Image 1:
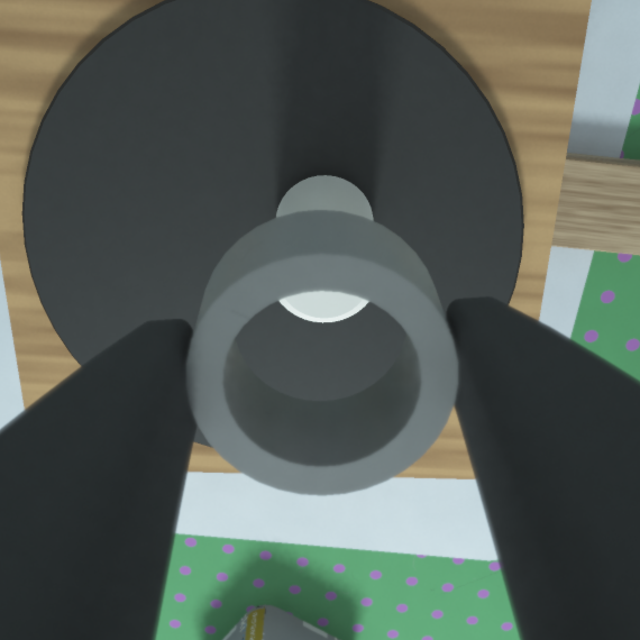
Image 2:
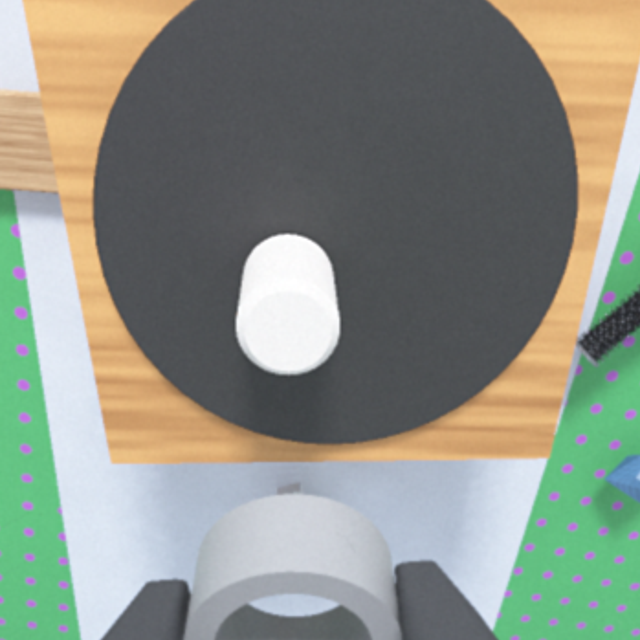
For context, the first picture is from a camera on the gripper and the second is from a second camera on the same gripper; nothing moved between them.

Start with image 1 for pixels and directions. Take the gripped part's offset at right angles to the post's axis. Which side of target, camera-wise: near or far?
Near.
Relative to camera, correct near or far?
Far
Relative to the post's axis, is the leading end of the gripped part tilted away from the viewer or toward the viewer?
Away
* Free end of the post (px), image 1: (324, 276)
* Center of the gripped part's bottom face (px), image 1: (320, 325)
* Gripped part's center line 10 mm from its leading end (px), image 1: (321, 355)
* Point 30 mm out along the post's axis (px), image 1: (323, 339)
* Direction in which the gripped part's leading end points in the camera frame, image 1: [0.00, -0.46, 0.89]
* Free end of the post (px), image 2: (288, 332)
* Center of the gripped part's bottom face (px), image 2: (294, 568)
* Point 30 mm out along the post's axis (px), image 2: (287, 395)
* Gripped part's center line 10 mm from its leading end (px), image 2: (293, 610)
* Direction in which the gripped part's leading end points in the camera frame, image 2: [-0.01, -0.61, 0.79]
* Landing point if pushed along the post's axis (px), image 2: (293, 400)
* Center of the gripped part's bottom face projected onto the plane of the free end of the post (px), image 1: (322, 194)
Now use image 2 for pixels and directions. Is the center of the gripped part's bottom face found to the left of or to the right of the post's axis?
Right
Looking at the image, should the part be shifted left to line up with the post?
Yes
